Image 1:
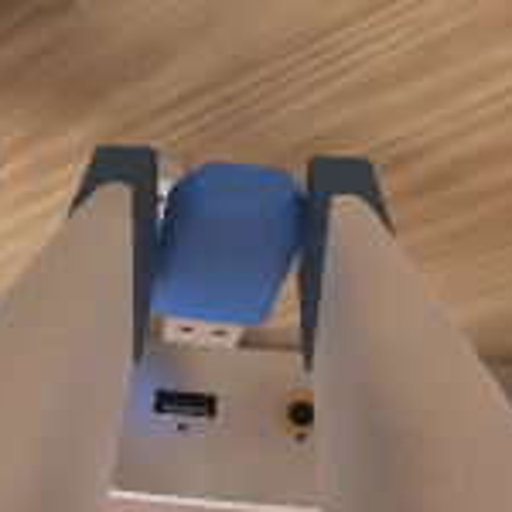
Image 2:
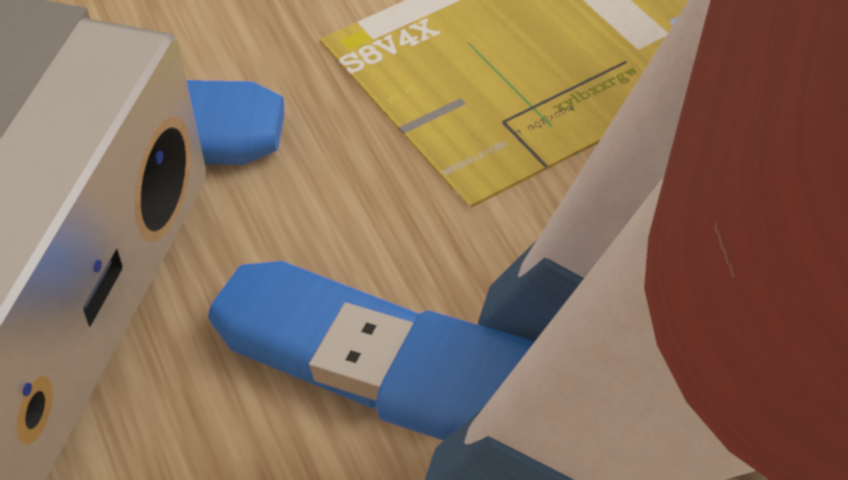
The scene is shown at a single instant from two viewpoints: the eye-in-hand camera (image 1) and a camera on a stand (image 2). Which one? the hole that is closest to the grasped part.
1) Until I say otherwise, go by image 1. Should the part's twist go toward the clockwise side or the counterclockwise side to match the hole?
clockwise

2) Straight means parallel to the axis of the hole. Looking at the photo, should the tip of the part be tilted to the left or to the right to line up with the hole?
To the right.

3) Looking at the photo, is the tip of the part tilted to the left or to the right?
To the left.

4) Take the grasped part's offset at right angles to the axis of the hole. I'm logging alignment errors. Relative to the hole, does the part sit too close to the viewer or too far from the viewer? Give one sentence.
It sits too close to the viewer.

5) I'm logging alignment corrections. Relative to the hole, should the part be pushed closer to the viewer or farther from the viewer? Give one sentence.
It should be pushed farther from the viewer.

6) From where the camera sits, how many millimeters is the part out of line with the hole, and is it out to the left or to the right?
3 mm, to the right

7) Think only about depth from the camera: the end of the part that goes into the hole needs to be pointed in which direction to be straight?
Toward the camera

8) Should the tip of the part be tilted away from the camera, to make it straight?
No

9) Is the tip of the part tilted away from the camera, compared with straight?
Yes
